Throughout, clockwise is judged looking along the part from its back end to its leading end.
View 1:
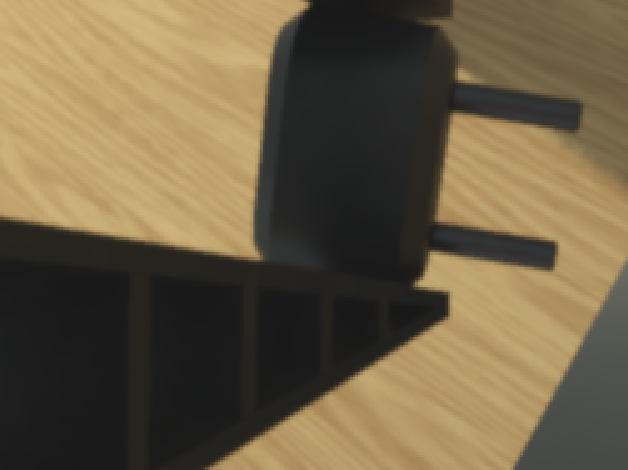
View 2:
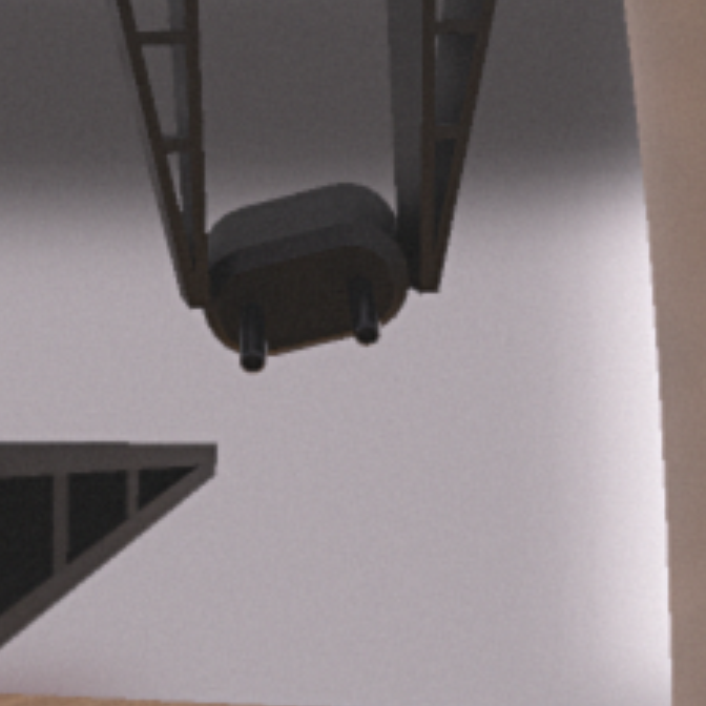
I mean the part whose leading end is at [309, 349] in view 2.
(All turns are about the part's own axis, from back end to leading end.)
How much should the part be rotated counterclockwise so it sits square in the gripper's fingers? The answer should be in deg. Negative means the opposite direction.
+16
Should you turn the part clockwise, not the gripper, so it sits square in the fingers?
No
